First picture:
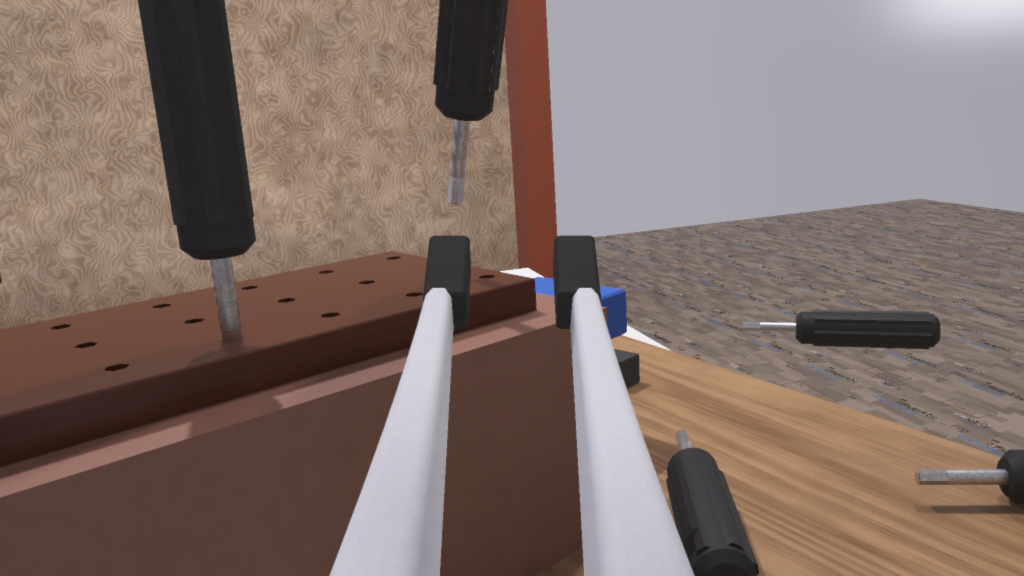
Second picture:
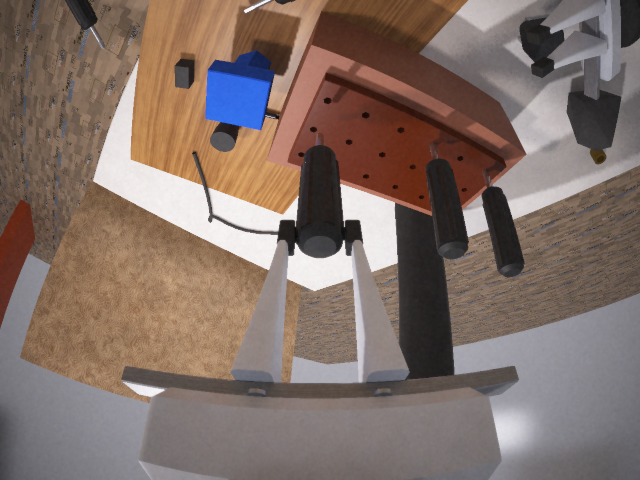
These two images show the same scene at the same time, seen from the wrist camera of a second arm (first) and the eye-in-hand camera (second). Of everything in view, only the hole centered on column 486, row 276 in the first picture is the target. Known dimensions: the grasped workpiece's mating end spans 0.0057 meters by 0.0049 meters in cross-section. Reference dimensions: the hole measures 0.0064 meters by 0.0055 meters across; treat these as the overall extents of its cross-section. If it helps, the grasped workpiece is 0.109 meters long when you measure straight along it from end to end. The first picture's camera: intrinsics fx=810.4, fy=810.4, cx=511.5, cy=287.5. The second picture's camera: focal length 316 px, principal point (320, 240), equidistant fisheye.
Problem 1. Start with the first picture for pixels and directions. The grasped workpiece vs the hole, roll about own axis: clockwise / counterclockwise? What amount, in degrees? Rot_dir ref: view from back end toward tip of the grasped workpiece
Can't tell exactly from this view: probably between 18° counterclockwise and 47° counterclockwise. I'd look again from closer, or from another side.
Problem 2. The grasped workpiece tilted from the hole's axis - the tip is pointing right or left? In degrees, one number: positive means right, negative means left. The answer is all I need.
-10
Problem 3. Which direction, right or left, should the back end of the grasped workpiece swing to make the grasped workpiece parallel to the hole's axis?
left
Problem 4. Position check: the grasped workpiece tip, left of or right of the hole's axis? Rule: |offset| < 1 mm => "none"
left
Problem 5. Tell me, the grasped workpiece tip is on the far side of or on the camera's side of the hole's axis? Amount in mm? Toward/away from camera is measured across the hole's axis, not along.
far side, 9.9 mm
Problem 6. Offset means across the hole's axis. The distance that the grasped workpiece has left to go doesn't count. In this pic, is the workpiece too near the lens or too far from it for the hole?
Too far
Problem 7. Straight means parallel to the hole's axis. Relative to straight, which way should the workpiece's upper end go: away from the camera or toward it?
Its upper end should go away from the camera.
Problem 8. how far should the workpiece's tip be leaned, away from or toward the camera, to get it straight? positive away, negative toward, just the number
-11°
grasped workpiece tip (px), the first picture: (454, 202)
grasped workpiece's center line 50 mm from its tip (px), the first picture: (468, 59)
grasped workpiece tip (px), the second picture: (319, 135)
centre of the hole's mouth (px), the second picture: (327, 100)
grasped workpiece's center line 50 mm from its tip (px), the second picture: (319, 173)
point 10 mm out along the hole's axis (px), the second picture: (326, 108)
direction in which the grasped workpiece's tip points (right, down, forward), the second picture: [0.00, -0.70, 0.72]
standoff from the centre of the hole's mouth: 25.8 mm
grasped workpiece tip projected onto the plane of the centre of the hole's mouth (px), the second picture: (322, 114)
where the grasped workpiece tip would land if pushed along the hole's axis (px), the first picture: (460, 272)
